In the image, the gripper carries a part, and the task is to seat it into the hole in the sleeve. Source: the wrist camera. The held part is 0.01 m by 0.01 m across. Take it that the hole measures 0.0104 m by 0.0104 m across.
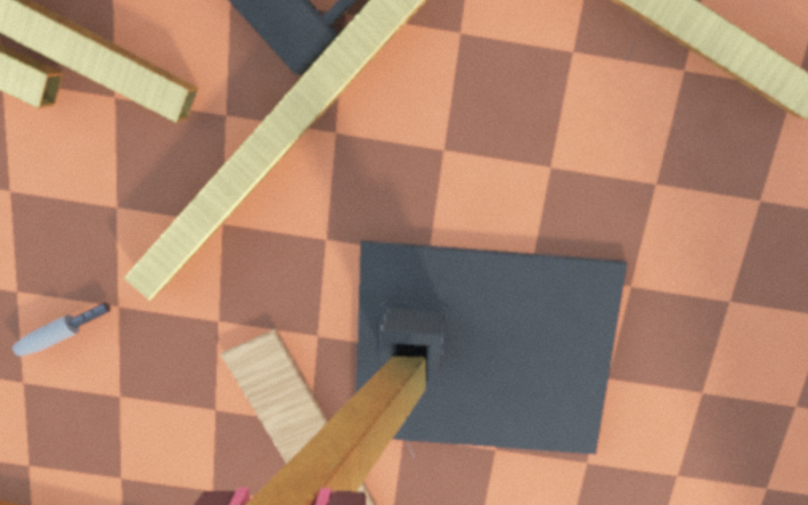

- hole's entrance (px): [409, 361]
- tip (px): [408, 374]
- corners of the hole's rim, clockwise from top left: [392, 343], [428, 346], [426, 379], [391, 376]
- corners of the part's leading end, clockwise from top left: [390, 356], [425, 357], [425, 391], [391, 390]
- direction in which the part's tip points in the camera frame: [0.12, -0.24, 0.96]
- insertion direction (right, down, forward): [0.01, -0.40, 0.92]
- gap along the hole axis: 6 mm
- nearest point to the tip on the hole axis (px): [408, 369]
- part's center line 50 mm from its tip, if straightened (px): [392, 457]
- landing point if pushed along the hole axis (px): [409, 366]
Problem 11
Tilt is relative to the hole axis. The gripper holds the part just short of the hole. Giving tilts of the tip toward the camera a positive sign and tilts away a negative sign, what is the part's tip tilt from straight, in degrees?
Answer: -8°
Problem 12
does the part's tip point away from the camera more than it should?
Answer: yes
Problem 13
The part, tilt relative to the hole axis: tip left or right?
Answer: right
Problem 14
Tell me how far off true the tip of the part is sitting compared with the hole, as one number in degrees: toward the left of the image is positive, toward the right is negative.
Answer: -8°
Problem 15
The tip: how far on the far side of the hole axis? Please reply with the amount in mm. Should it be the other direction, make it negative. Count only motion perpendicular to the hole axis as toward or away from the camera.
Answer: +2
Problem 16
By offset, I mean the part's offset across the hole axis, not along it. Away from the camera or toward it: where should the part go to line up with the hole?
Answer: Toward it
